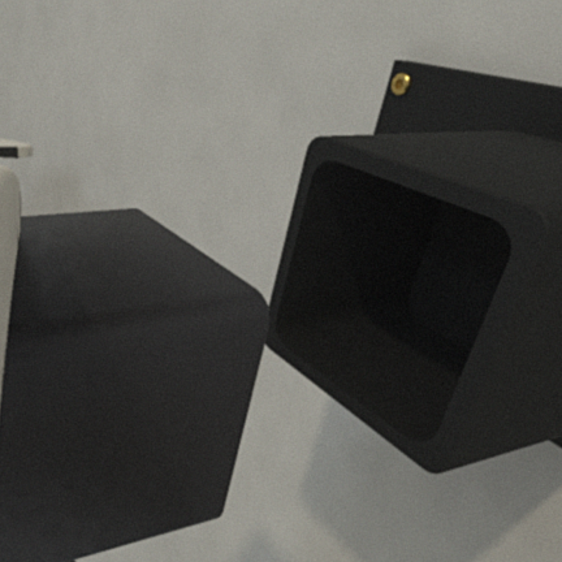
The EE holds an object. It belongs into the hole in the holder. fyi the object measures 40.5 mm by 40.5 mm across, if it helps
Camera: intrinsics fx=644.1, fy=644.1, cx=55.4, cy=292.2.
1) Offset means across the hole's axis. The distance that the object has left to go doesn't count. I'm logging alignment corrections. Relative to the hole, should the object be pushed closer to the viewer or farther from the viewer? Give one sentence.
It should be pushed closer to the viewer.
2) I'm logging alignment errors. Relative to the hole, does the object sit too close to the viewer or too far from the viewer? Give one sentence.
It sits too far from the viewer.
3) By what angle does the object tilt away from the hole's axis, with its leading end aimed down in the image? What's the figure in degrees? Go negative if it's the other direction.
0
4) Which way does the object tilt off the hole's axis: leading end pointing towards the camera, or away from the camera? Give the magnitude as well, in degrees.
0 degrees
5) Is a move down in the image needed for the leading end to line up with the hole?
no
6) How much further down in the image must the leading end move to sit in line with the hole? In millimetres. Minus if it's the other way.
-5
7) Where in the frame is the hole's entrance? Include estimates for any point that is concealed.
[369, 294]
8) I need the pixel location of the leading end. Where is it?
[172, 354]
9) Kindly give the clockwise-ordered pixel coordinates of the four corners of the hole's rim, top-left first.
[317, 154], [521, 228], [428, 454], [271, 336]
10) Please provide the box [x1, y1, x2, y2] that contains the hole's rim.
[271, 154, 521, 454]
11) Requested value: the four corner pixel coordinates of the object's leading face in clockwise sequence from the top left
[130, 201], [277, 301], [221, 528], [107, 386]
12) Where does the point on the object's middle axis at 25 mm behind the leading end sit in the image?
[35, 377]
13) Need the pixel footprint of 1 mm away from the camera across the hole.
4.3
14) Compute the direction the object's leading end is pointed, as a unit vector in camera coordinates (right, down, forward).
[0.92, -0.11, 0.37]
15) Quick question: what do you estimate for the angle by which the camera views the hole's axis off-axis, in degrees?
43 degrees
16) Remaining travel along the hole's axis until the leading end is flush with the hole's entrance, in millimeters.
43 mm
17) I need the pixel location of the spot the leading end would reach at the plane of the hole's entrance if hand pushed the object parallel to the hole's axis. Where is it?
[360, 321]
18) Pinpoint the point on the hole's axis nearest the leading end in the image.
[178, 323]
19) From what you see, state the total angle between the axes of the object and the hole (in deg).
0 degrees
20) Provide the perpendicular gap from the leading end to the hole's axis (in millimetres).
6 mm
